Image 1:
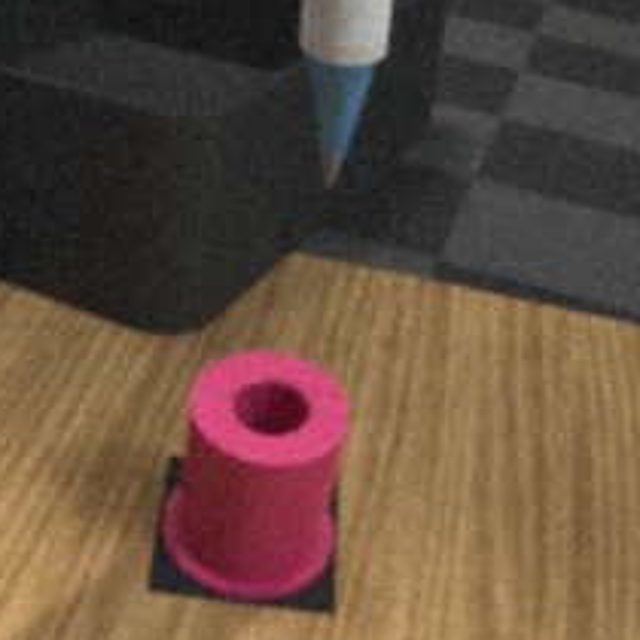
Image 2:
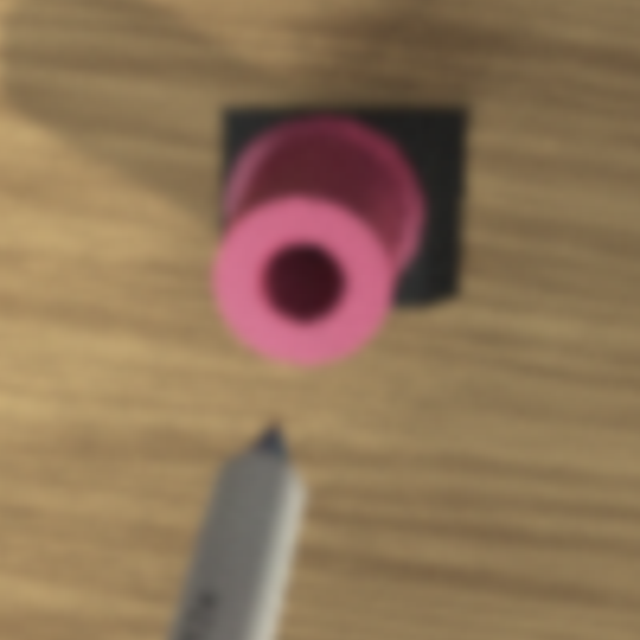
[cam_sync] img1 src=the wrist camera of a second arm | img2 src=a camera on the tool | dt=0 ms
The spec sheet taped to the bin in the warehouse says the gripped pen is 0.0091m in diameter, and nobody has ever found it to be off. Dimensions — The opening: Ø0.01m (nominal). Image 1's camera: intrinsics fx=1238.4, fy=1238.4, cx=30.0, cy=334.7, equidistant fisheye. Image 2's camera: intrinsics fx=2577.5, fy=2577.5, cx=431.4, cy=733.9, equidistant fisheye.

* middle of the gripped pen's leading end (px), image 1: [328, 184]
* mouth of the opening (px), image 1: [270, 405]
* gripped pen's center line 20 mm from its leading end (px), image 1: [344, 24]
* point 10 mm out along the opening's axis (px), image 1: [279, 348]
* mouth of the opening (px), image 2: [302, 282]
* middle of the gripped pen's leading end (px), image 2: [275, 424]
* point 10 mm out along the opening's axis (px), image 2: [293, 314]
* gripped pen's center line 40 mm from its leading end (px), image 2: [232, 590]
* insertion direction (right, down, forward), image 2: [0.06, -0.52, 0.85]
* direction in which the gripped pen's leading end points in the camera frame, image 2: [0.04, -0.49, 0.87]
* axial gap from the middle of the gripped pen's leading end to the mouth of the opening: 34.4 mm
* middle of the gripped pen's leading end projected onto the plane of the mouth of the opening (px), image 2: [309, 303]
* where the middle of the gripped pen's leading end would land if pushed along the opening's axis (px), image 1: [290, 403]
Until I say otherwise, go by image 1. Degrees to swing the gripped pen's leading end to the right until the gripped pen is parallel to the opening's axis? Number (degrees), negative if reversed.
-2
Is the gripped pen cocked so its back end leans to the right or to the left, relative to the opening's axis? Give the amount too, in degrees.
left, 2 deg
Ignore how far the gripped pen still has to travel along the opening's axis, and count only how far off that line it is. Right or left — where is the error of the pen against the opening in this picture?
Right
